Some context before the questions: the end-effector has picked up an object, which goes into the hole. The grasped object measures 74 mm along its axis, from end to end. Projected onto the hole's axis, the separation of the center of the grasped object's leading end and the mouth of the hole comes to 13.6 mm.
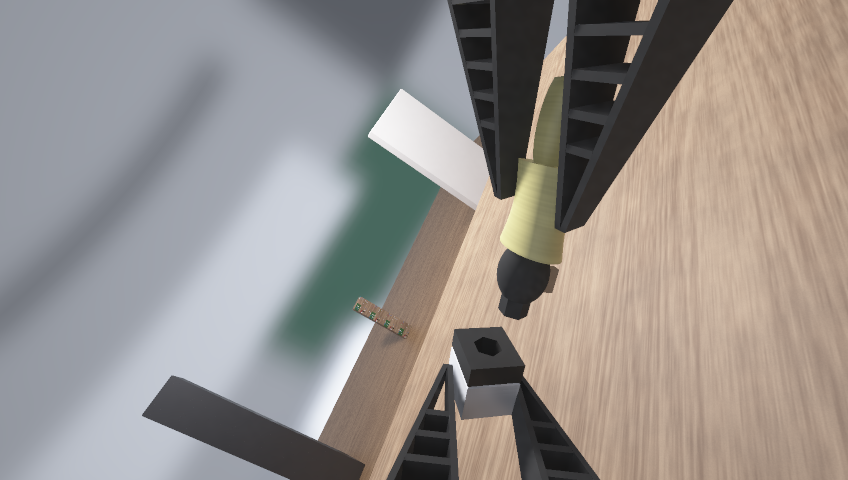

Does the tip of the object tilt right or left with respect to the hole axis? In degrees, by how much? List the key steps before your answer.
Tip at [512, 312]
50 mm back along its center line: [551, 165]
If it were straight, that would be at [546, 167]
The difference has a component of 4.8 px right
At about 3.6 px/mm, that's 4.8 / 3.6 = 1.3 mm
Its rear end leans asin(1.3 / 50) = 1° that way, so its tip points left
Final answer: 1° left

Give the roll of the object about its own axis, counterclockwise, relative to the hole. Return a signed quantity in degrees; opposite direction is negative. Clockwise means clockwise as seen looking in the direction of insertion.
1

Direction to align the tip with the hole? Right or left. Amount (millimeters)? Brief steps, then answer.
Tip at [512, 312], hole at [487, 346]
Gap along the axis ≈ 13.6 mm
Pushed straight in, it lands at [504, 344]
Its miss has a component of 15.9 px right
Scale that way ≈ 2.93 px/mm
Offset = 15.9 / 2.93 = 5.4 mm
Final answer: 5.4 mm left

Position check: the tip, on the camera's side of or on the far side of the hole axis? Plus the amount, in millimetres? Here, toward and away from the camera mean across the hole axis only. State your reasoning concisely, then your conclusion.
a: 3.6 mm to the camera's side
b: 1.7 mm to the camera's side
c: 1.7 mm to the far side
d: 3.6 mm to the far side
Tip at [512, 312], hole at [487, 346]
Gap along the axis ≈ 13.6 mm
Pushed straight in, it lands at [504, 344]
Its miss has a component of 6.5 px away from the camera
Scale that way ≈ 1.8 px/mm
Offset = 6.5 / 1.8 = 3.6 mm
Final answer: d

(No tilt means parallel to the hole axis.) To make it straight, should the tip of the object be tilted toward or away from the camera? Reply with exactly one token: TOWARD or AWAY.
AWAY

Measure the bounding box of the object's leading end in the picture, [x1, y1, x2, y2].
[499, 306, 525, 319]

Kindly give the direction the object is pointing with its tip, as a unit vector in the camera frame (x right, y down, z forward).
[-0.16, 0.94, 0.31]

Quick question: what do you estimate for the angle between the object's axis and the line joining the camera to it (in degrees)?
64

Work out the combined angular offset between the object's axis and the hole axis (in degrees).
7
